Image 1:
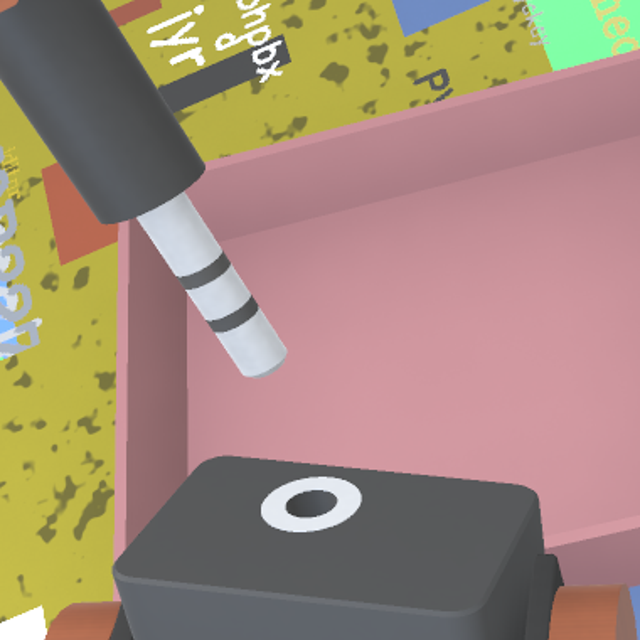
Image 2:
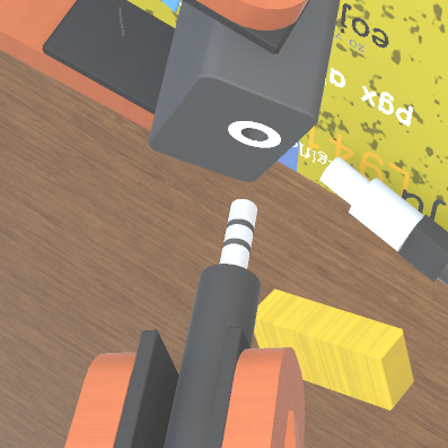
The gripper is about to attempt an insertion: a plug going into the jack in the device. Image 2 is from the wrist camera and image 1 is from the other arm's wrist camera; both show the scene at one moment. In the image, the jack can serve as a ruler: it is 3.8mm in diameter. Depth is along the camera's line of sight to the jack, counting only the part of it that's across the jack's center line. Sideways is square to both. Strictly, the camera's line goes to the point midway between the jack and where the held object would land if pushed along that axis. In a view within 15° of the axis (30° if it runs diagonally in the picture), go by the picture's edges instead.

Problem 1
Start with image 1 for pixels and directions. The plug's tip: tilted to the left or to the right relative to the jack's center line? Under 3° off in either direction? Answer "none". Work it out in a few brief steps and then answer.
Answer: Tip at (268, 367)
20 mm back along its center line: (96, 108)
If it were straight, that would be at (205, 86)
The difference has a component of 113.1 px to the left
At about 16.86 px/mm, that's 113.1 / 16.86 = 6.7 mm
Its tail end leans asin(6.7 / 20) = 20° that way, so its tip points to the right
Final answer: right
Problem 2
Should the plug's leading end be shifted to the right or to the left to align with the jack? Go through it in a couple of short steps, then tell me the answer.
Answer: Tip at (268, 367), jack at (311, 504)
Gap along the axis ≈ 11.3 mm
Pushed straight in, it lands at (298, 500)
Its miss has a component of 11.7 px to the left
Scale that way ≈ 13.89 px/mm
Offset = 11.7 / 13.89 = 0.8 mm
Final answer: right
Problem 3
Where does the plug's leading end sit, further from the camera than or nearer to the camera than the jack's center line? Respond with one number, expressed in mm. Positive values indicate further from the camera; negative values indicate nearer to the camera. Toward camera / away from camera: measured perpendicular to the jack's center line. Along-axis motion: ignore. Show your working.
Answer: Image 1: tip at (268, 367), jack at (311, 504)
Image 2: tip at (244, 205), jack at (254, 134)
Let g be the gap along the axis, d the offset away from image 1's camera, and s the offset to the right in image 1
s ≈ -0.8 mm
In image 1 it looks 10.0 mm out along the axis: 0.84 g + 0.54 d = 10.0
In image 2 it looks 0.6 mm across the axis (right is positive): 0.97 d + 0.25 s = 0.6
Solving: g = 11.4 mm, d = 0.8 mm
Final answer: 0.8
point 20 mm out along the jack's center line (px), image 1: (257, 256)
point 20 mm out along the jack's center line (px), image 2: (227, 265)
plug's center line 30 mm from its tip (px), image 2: (211, 385)
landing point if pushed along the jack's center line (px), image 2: (259, 132)
